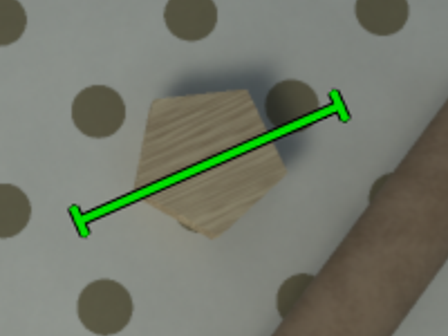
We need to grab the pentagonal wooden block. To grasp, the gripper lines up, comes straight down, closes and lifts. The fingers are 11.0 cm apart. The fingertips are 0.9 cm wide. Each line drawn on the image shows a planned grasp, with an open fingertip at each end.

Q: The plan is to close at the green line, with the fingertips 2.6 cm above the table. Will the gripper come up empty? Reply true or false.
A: true
